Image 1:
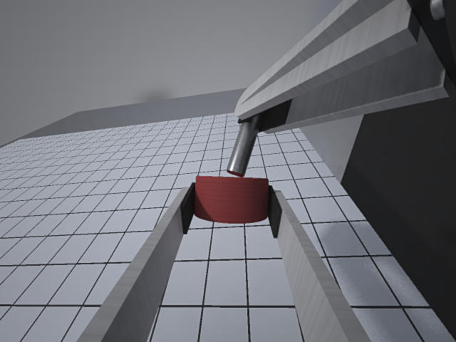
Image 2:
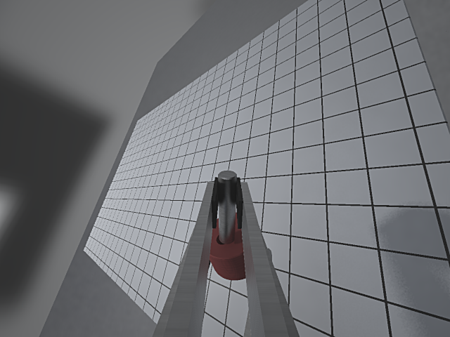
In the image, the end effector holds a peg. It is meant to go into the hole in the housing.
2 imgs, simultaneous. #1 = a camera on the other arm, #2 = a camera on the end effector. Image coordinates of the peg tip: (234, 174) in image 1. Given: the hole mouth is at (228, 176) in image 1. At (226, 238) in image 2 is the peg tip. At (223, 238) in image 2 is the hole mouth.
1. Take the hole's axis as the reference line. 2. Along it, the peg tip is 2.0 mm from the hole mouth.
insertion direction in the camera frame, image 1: [-0.04, 1.00, -0.03]
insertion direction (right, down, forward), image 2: [0.30, 0.88, 0.38]
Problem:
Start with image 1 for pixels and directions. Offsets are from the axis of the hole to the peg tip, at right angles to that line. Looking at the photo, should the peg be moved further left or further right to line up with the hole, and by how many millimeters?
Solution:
Further left, 4.7 mm
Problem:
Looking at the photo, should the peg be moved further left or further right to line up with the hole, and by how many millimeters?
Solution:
Further left, 4.7 mm
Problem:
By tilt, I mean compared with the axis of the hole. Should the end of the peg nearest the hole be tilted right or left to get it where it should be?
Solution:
right
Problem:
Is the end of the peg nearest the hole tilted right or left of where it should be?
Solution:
left
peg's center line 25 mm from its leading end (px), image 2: (227, 215)
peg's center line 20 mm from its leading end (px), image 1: (243, 148)
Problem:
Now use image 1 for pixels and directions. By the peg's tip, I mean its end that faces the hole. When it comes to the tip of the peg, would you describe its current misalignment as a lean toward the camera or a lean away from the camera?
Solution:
Toward
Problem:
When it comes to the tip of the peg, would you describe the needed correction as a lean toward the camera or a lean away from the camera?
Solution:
Away
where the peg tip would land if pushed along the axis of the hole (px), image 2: (227, 239)
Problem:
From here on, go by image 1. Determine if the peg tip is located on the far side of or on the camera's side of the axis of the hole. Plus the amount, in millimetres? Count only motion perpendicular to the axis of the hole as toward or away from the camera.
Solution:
1.1 mm to the camera's side
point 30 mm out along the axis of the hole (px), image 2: (212, 212)
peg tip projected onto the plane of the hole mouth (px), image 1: (234, 177)
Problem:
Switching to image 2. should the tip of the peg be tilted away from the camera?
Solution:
no
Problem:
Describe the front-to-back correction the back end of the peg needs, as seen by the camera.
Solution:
Leaning away from the camera
